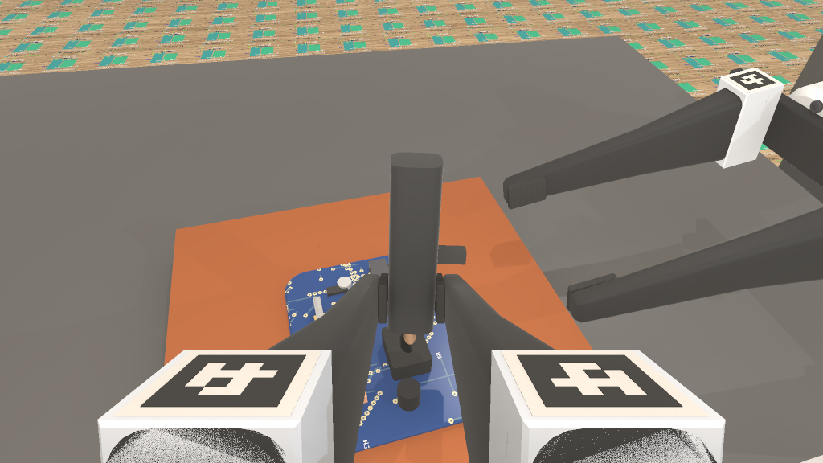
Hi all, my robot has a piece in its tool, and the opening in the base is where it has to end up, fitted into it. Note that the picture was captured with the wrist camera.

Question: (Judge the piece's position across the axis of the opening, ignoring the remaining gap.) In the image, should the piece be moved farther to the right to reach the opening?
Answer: No
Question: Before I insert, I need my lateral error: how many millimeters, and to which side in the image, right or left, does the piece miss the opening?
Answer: 1 mm, right
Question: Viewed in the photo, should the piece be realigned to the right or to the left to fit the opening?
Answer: Left
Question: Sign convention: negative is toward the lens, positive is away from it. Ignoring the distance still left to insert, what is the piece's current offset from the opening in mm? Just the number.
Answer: -4
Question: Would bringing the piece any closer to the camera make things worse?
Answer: Yes
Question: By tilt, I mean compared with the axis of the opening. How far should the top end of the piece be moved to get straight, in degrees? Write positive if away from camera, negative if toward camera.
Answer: -17.8°
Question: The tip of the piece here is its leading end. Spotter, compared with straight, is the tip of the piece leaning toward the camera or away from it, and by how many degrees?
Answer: Toward the camera, 17.8°
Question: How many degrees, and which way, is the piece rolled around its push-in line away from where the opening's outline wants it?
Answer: 16.4° clockwise.
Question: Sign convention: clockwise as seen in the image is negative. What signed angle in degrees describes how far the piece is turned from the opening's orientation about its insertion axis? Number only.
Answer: -16.4
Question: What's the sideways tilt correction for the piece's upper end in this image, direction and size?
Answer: Left, 1.8°
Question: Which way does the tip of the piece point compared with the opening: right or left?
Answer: Left
